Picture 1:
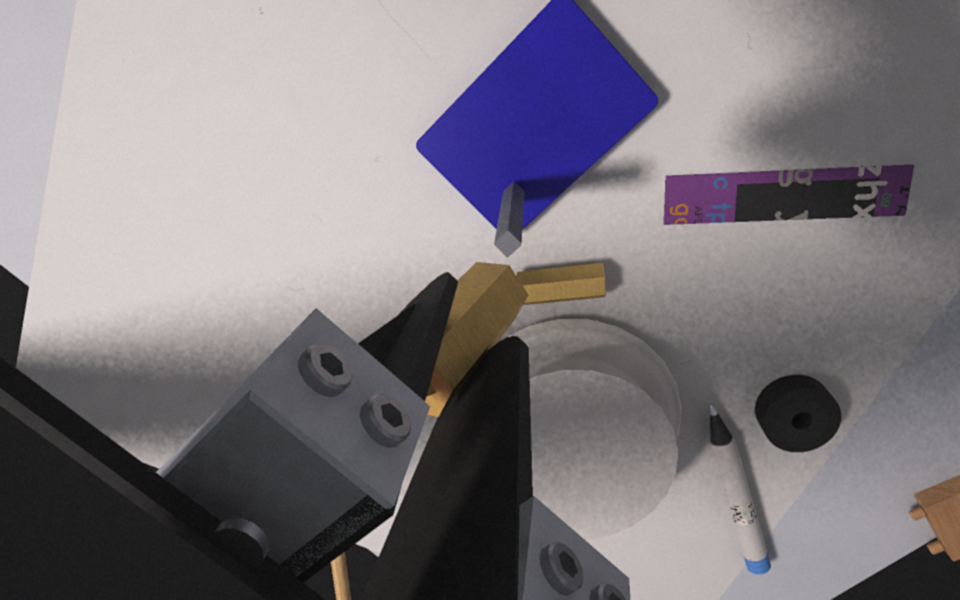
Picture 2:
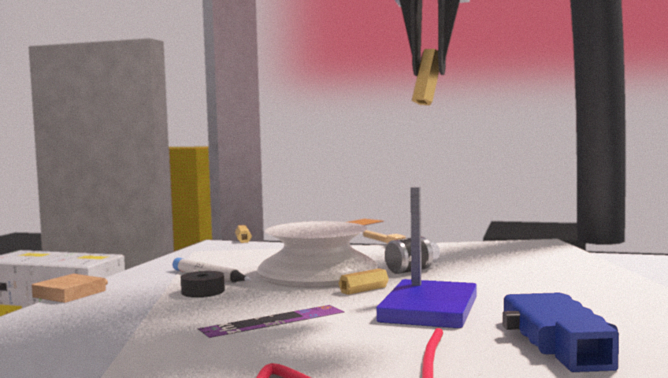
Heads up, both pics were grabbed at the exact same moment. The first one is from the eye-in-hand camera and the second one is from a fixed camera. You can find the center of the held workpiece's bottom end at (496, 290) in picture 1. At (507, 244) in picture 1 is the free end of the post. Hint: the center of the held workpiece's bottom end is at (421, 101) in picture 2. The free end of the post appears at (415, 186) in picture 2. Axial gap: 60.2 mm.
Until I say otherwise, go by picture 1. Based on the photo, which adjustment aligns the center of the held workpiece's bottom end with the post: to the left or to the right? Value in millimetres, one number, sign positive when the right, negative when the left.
1.4
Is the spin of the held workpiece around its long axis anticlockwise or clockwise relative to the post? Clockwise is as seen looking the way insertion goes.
clockwise
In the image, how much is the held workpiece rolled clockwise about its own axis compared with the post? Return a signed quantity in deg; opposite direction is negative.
10
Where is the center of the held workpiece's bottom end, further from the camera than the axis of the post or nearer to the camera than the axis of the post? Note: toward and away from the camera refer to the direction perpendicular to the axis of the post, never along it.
nearer
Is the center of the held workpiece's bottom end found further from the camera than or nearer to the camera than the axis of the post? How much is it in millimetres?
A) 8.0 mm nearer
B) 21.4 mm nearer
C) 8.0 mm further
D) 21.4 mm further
A
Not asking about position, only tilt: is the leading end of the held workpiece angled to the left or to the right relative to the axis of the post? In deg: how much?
20° right
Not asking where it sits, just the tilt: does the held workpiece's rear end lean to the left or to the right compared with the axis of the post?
left
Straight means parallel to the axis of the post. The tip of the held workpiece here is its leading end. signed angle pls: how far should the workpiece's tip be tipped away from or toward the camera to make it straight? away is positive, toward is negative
+11°
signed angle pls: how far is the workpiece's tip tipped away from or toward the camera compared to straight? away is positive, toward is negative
-11°
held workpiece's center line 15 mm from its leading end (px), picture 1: (466, 323)
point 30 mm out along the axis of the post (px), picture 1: (503, 277)
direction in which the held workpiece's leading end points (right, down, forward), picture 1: [0.42, -0.46, 0.78]
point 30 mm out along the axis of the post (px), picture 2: (415, 144)
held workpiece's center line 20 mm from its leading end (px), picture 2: (427, 75)
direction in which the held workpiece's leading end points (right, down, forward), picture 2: [-0.24, 0.95, -0.18]
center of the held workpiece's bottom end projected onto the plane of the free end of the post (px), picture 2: (422, 187)
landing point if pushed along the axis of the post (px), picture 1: (506, 218)
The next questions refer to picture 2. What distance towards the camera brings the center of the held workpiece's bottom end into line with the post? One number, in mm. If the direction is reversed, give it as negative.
-6.4
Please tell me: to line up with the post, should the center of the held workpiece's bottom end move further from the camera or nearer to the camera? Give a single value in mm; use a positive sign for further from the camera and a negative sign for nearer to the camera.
6.4
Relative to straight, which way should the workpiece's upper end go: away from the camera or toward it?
Its upper end should go toward the camera.
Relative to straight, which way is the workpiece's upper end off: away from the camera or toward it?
Its upper end is off away from the camera.
